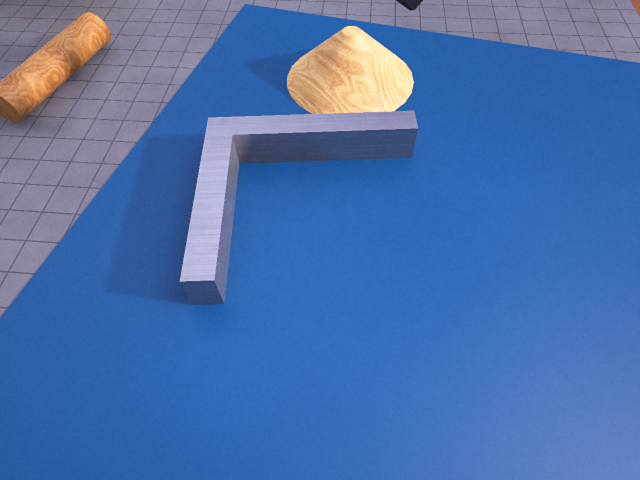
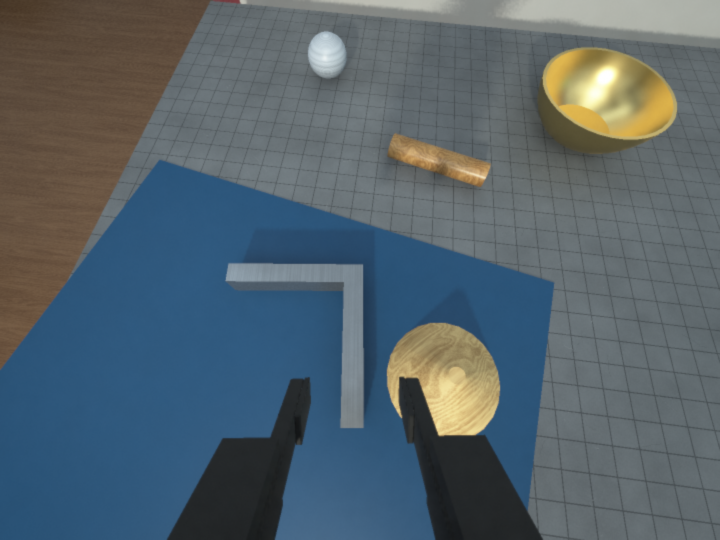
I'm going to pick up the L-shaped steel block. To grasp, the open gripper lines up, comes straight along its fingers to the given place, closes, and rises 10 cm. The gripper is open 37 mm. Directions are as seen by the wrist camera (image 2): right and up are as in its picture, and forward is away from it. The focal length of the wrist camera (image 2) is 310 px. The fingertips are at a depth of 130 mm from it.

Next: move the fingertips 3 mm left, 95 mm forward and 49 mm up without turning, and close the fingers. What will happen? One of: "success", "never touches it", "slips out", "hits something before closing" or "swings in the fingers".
never touches it

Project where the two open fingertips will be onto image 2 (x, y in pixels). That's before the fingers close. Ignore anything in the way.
(327, 271) and (378, 271)

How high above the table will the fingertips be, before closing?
25 mm
